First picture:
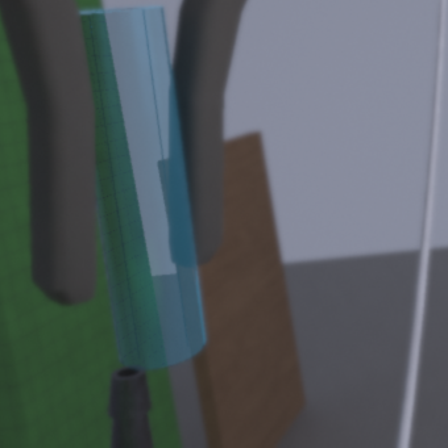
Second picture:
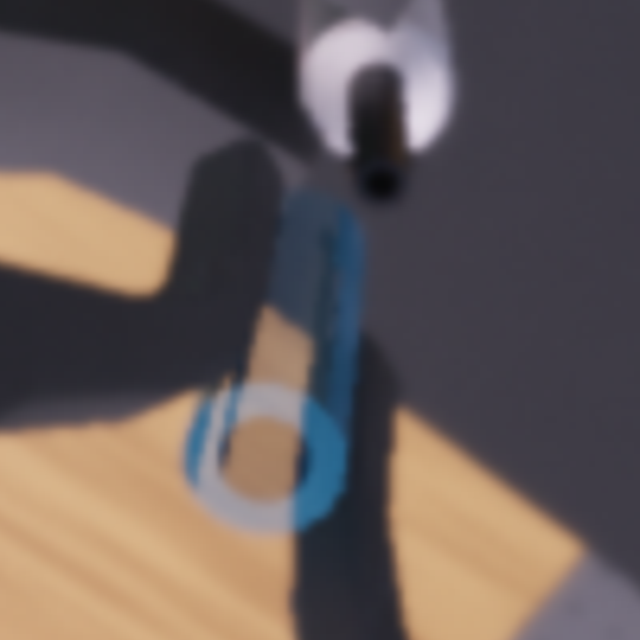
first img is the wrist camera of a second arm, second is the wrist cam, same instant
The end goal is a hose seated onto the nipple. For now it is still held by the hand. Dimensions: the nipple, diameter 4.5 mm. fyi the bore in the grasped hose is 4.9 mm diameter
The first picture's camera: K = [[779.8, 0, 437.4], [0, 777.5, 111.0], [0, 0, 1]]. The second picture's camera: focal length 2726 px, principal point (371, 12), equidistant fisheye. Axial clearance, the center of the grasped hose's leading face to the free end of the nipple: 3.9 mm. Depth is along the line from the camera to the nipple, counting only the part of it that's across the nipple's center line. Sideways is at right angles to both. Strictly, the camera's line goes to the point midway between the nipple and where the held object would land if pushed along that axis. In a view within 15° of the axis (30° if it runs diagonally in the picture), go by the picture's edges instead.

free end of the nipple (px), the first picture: (128, 372)
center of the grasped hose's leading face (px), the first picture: (163, 350)
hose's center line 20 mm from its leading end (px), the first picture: (137, 163)
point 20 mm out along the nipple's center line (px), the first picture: (119, 190)
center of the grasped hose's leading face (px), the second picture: (299, 250)
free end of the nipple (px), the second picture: (381, 184)
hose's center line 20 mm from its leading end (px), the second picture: (280, 359)
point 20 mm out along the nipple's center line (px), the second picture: (389, 312)
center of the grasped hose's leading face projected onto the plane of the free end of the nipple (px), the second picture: (299, 226)
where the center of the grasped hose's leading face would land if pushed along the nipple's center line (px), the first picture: (165, 386)
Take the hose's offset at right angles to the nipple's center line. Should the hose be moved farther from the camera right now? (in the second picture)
No
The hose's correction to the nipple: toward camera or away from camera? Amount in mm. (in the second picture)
Toward camera, 2.8 mm.
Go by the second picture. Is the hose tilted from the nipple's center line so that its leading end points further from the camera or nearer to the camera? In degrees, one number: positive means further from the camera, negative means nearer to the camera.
+5
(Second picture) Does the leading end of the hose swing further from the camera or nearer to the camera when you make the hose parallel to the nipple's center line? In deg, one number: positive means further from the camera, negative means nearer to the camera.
-5
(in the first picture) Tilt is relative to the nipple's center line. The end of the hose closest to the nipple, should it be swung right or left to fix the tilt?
It should be swung left.
